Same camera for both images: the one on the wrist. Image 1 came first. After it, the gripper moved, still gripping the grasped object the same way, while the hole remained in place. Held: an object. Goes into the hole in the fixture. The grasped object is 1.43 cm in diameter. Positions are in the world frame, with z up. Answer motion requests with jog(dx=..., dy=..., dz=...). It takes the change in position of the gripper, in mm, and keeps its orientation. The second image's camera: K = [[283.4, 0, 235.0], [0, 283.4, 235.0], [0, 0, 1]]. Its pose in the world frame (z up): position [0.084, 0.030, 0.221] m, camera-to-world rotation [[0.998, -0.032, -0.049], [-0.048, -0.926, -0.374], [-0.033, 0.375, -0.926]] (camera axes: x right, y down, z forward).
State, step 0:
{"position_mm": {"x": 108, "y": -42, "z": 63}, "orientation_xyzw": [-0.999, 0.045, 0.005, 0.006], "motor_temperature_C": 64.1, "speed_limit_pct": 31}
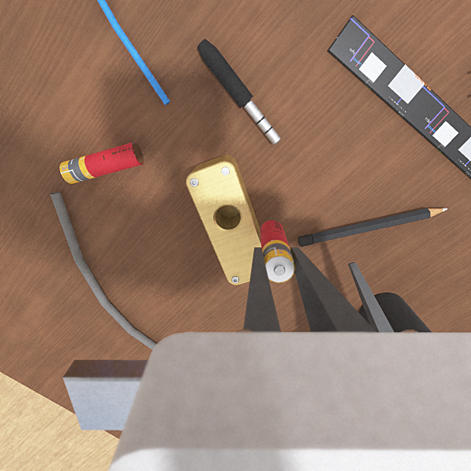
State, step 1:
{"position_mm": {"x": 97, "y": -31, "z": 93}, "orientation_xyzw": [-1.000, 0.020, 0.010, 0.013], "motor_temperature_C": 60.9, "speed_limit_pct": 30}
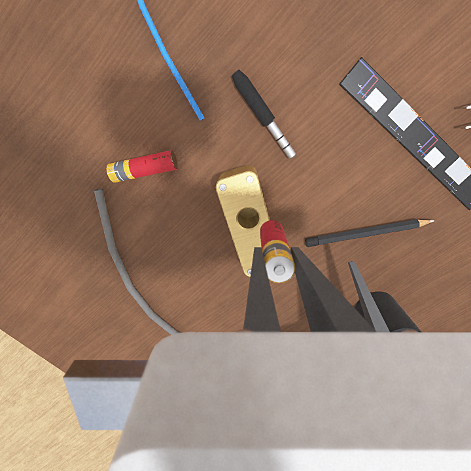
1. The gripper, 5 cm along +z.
jog(dx=0, dy=0, dz=50)
